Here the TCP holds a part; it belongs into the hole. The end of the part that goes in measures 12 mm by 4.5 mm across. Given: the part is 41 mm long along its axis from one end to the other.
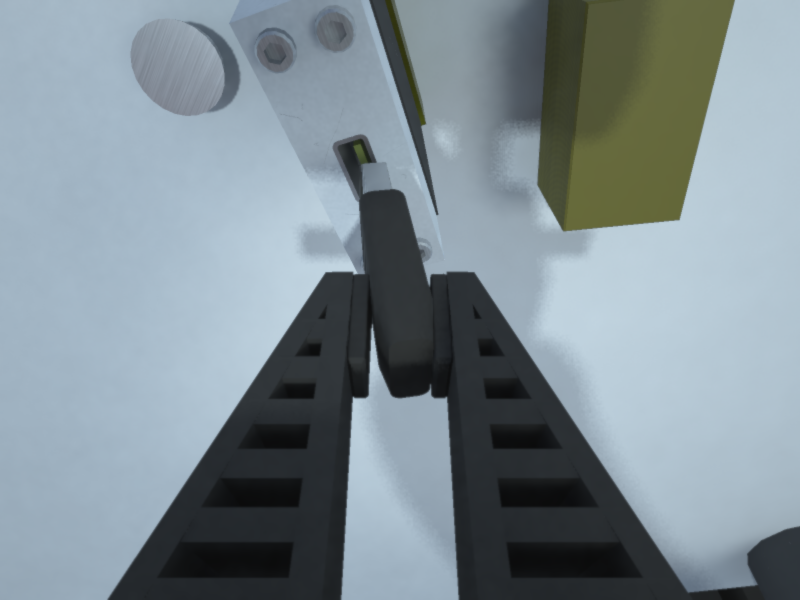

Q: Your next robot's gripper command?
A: Swing the part's tail end 5° to the left, pivoting on its leading end. Twist it 17° anticlockwise, as seen from its tail end. Move the part 2 mm to the left and 2 mm nearer to the camera. Then push it straight in.
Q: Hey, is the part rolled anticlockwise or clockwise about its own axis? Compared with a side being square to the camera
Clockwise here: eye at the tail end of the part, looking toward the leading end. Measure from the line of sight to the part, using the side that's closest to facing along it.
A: clockwise
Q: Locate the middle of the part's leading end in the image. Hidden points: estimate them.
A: (375, 190)
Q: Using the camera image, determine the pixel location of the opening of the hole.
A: (361, 170)
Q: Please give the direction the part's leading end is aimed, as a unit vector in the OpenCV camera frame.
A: [-0.15, -0.72, 0.67]
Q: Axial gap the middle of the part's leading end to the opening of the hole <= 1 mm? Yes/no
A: no
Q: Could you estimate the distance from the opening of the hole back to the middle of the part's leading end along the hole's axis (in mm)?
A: 4
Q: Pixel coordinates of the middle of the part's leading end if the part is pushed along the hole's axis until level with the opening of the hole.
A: (374, 178)
